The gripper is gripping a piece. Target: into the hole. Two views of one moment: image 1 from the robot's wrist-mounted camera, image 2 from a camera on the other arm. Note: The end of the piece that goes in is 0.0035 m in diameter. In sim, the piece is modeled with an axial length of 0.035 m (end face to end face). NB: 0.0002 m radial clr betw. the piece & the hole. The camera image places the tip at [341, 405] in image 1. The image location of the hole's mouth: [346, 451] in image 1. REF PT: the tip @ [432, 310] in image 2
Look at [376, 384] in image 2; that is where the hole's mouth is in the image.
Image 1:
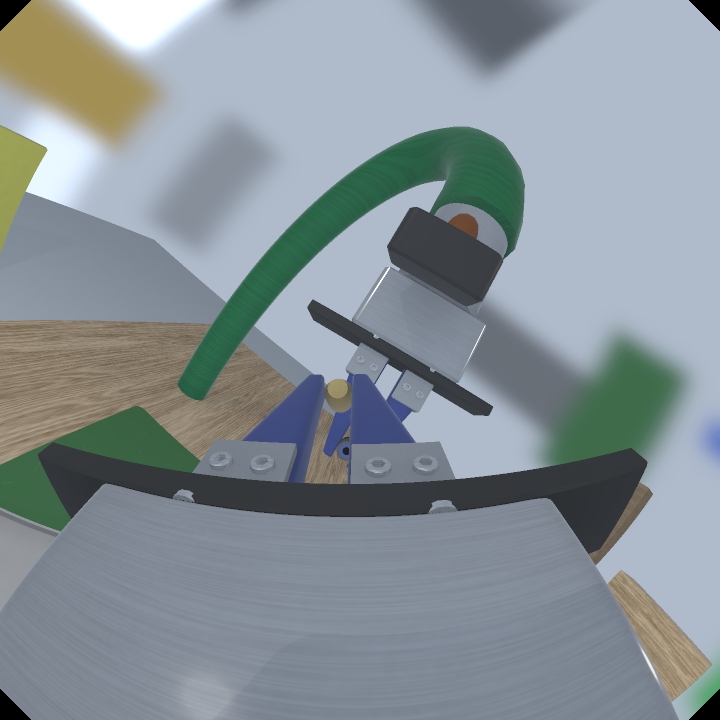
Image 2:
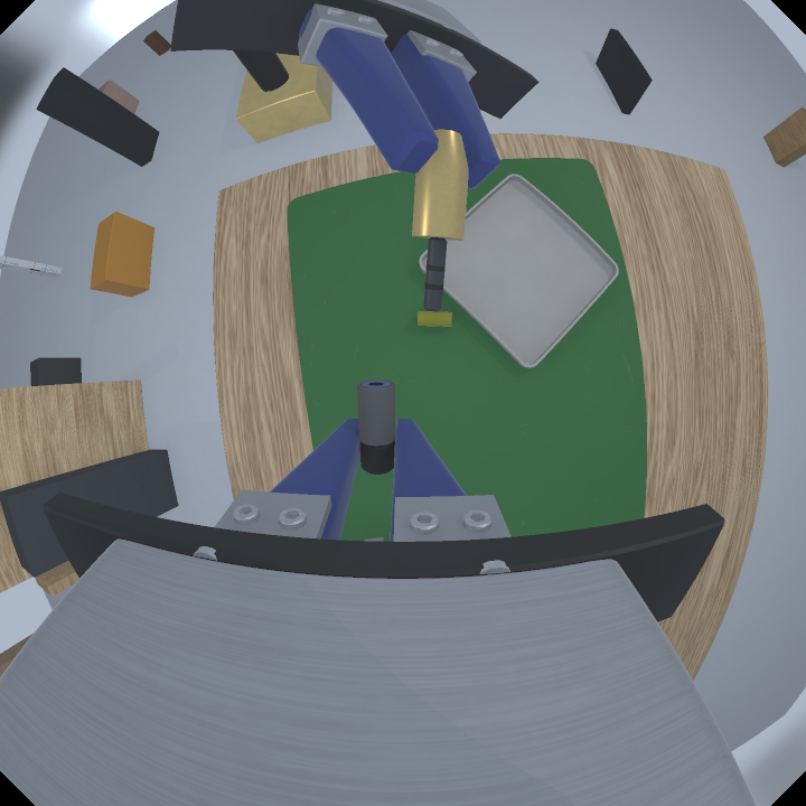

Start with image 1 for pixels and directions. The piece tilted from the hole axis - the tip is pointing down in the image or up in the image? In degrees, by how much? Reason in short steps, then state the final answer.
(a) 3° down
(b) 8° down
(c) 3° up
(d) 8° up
Tip at [341, 405]
30 mm back along its center line: [338, 391]
If it were straight, that would be at [336, 405]
The difference has a component of 13.6 px up in the image
At about 3.1 px/mm, that's 13.6 / 3.1 = 4.4 mm
Its back end leans asin(4.4 / 30) = 8° that way, so its tip points down in the image
Answer: b
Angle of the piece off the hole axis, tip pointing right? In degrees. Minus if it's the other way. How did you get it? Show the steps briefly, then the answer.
Tip at [341, 405]
30 mm back along its center line: [338, 391]
If it were straight, that would be at [336, 405]
The difference has a component of 2.1 px right
At about 3.09 px/mm, that's 2.1 / 3.09 = 0.7 mm
Its back end leans asin(0.7 / 30) = 1° that way, so its tip points left
Answer: -1
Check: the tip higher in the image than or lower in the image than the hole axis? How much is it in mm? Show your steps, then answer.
Tip at [341, 405], hole at [346, 451]
Gap along the axis ≈ 19.2 mm
Pushed straight in, it lands at [343, 405]
Its miss has a component of 45.2 px up in the image
Scale that way ≈ 2.06 px/mm
Offset = 45.2 / 2.06 = 21.9 mm
Answer: higher, 21.9 mm
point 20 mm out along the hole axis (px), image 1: [344, 457]
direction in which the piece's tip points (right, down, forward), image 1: [-0.02, 0.30, 0.95]
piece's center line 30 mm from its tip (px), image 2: [443, 157]
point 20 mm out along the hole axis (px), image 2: [375, 304]
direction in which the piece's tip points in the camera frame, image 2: [-0.06, 0.90, 0.43]
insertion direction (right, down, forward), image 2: [0.00, 0.95, 0.30]
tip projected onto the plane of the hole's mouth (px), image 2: [430, 406]
